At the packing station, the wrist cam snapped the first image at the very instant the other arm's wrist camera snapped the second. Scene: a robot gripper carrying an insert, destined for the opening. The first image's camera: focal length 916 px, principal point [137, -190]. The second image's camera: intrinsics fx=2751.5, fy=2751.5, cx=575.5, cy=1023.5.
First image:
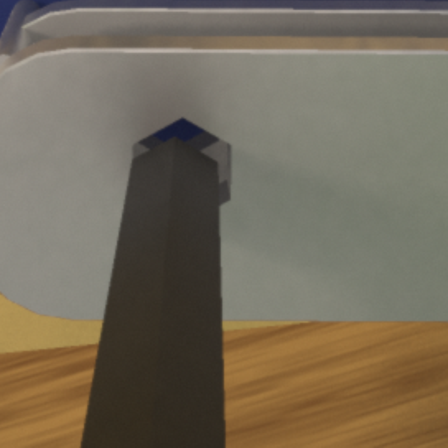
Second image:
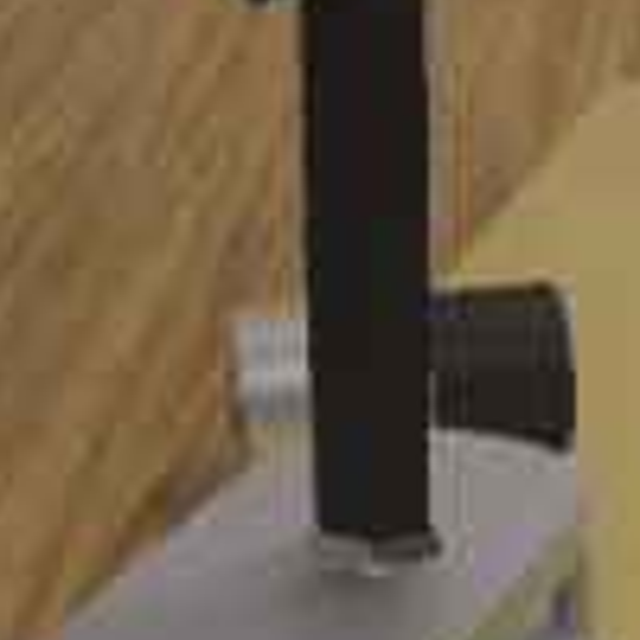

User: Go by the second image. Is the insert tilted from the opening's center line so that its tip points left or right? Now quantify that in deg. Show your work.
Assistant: Tip at [370, 520]
50 mm back along its center line: [361, 36]
If it were straight, that would be at [342, 45]
The difference has a component of 20.2 px right
At about 10.23 px/mm, that's 20.2 / 10.23 = 2.0 mm
Its rear end leans asin(2.0 / 50) = 2° that way, so its tip points left
So: left, 2 degrees
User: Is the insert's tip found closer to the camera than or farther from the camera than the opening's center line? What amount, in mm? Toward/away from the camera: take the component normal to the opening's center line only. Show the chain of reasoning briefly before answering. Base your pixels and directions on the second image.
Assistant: The second image: tip at [370, 520], opening at [374, 543]
The first image: tip at [174, 184], opening at [182, 172]
Let g be the gap along the axis, d the offset away from the second image's camera, and s the offset to the right in the second image
s ≈ -0.2 mm
In the second image it looks 2.5 mm out along the axis: 0.91 g + 0.42 d = 2.5
In the first image it looks -1.2 mm across the axis (right is positive): -0.94 d - 0.34 s = -1.2
Solving: g = 2.1 mm, d = 1.3 mm
So: farther, 1.3 mm
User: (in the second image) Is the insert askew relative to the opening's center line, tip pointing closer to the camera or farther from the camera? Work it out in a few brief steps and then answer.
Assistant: If it were straight, the insert would be seen about 66° from end-on
It's seen about 69° from end-on
Its rear end leans 69 - 66 = 3° farther from the camera, so its tip points closer to the camera
So: closer
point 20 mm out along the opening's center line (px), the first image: [190, 250]
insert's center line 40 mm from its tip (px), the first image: [160, 382]
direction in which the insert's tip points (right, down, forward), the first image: [0.08, -0.07, 0.99]
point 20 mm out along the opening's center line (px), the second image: [363, 365]
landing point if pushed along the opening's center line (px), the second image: [372, 538]
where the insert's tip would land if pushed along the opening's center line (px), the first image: [174, 177]
